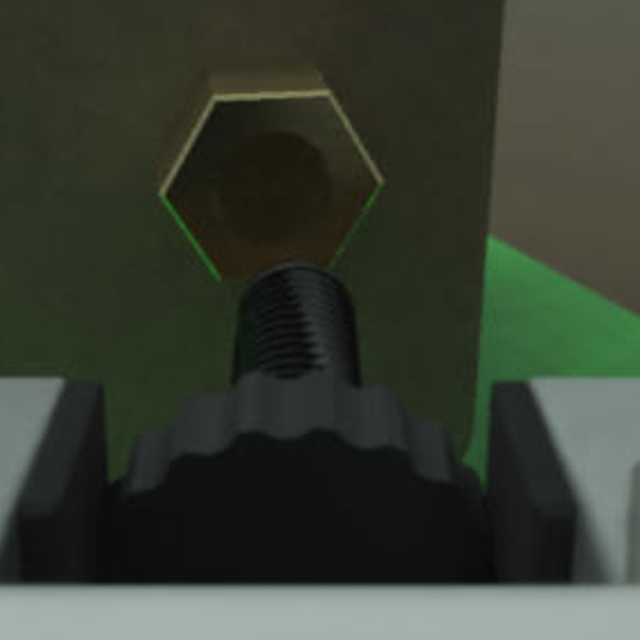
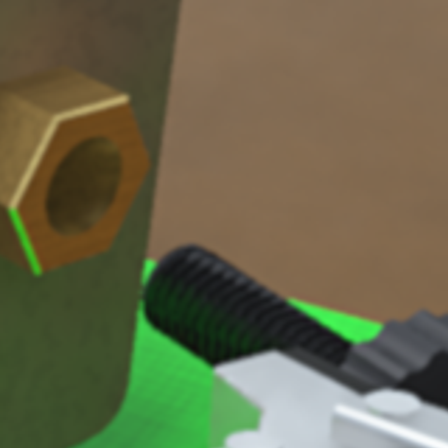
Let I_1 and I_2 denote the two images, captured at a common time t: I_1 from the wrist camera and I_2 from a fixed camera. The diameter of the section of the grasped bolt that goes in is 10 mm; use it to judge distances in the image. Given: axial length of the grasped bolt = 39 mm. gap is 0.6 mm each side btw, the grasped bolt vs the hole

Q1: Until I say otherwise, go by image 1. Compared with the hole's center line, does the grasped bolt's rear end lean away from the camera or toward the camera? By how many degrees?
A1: Toward, 3°
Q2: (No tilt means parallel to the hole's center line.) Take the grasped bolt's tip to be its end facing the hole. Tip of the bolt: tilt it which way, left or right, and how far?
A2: 8° to the left
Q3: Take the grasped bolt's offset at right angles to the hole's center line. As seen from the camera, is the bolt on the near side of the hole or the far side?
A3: far
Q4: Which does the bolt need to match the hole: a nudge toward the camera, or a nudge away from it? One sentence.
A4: It needs a nudge toward the camera.
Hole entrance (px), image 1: (272, 189)
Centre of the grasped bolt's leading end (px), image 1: (296, 312)
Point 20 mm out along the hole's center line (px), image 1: (305, 283)
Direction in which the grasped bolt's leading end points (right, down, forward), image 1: [0.00, -0.46, 0.89]
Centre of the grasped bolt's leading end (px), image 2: (176, 286)
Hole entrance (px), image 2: (84, 186)
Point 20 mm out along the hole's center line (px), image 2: (226, 260)
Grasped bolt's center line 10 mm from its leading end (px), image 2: (239, 328)
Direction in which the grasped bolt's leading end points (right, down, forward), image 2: [-0.64, -0.38, 0.67]
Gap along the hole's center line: 14.1 mm
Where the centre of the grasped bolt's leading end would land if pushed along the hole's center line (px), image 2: (79, 234)
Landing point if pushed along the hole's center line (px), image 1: (274, 245)
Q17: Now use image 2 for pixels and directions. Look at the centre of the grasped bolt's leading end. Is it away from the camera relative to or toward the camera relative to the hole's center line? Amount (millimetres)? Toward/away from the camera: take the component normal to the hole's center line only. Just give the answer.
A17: Away, 3.0 mm
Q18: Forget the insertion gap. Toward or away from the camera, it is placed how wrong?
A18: Too far away from the camera
